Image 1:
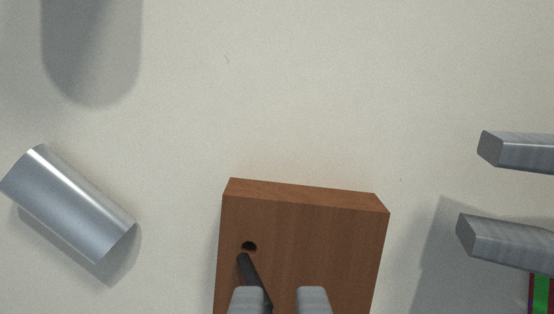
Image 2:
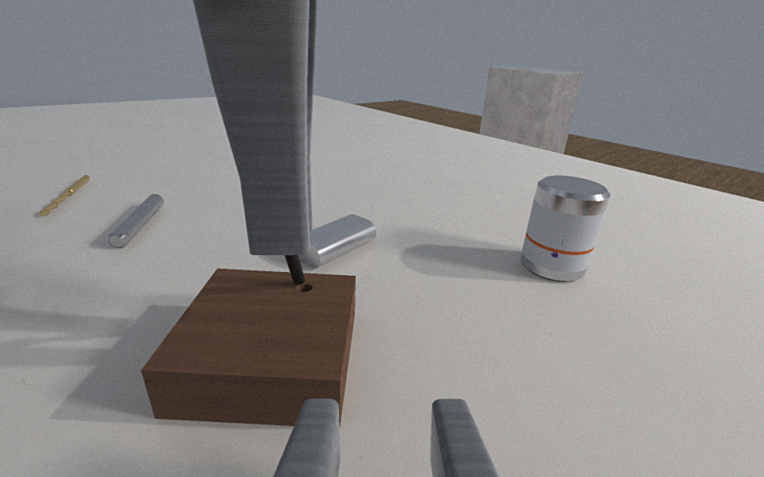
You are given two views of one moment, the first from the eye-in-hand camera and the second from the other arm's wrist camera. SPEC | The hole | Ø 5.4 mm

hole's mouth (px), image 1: (248, 248)
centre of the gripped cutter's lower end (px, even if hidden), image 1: (242, 257)
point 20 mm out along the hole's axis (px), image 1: (243, 283)
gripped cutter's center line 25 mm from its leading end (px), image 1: (265, 308)
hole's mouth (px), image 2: (304, 287)
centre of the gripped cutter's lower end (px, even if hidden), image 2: (299, 280)
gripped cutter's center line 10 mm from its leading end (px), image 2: (294, 264)
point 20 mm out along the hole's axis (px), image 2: (302, 241)
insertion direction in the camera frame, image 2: [-0.05, 0.89, 0.45]
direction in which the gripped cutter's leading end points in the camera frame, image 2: [0.03, 0.67, 0.75]
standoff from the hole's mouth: 2 mm
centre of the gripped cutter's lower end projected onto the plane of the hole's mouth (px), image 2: (299, 284)
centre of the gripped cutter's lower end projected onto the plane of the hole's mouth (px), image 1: (242, 254)
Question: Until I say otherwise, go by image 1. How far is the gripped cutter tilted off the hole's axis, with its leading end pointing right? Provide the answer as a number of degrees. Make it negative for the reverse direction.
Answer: -22
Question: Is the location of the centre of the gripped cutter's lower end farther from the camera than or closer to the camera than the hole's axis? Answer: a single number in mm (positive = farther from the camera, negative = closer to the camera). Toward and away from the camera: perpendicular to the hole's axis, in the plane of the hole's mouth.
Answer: 2
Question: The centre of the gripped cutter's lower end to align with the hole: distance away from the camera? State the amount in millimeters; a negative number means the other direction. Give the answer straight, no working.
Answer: -2
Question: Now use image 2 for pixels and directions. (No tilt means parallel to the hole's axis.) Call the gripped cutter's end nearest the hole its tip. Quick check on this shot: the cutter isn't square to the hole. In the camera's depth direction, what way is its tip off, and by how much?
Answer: Away from the camera, 20°
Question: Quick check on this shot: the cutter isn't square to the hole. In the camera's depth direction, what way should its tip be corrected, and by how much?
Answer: Toward the camera, 20°
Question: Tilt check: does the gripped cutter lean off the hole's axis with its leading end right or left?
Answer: right
